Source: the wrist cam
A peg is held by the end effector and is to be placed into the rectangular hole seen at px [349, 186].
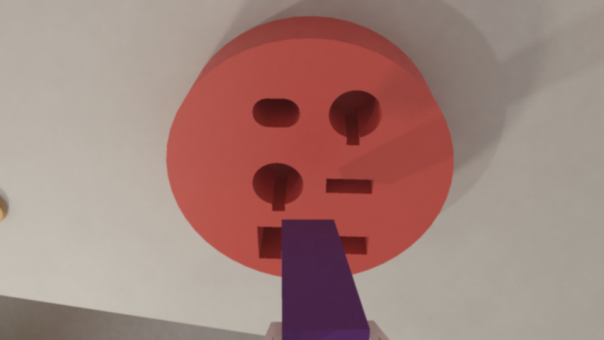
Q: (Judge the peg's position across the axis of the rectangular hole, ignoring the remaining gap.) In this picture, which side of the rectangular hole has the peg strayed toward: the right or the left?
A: It has strayed toward the left.
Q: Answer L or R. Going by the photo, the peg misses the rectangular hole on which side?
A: L
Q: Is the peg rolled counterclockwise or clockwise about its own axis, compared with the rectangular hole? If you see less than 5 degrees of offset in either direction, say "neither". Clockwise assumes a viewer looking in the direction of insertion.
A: neither
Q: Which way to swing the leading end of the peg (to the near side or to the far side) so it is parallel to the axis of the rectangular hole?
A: near side
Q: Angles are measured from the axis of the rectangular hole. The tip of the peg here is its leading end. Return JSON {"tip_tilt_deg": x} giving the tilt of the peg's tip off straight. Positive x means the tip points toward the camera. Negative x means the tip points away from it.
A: {"tip_tilt_deg": -19}
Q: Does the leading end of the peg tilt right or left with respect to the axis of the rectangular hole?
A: left
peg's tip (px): (307, 228)
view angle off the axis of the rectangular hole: 35 degrees
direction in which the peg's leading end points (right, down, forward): [-0.04, -0.24, 0.97]
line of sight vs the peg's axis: 21 degrees
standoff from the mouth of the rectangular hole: 42 mm
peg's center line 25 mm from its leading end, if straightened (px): (306, 257)
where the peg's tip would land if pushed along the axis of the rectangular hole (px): (308, 187)
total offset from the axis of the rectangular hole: 27 mm
